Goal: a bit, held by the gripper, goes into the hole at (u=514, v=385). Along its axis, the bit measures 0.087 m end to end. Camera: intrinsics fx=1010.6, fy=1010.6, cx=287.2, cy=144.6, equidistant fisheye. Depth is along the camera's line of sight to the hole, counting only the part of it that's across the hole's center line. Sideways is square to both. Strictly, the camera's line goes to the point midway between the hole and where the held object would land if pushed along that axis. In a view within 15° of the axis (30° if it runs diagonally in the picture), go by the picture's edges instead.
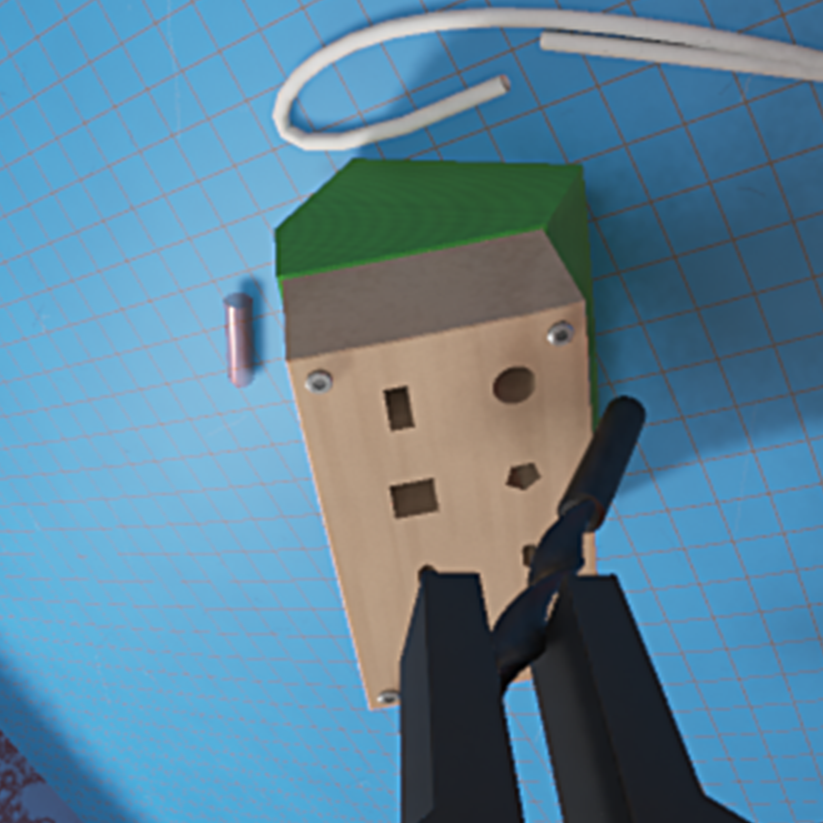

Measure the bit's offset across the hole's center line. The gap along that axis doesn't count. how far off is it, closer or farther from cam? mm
farther, 16.8 mm

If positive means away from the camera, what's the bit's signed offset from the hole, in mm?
+16.8 mm

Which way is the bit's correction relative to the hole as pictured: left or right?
Left

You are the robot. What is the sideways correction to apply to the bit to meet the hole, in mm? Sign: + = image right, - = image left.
-17.9 mm

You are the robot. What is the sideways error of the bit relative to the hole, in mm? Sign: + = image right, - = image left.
+17.9 mm

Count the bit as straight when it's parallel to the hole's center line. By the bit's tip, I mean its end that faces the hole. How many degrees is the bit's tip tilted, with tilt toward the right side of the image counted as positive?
24°

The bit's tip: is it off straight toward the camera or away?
Away, by 20°.

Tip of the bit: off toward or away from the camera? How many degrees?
Away, 20°
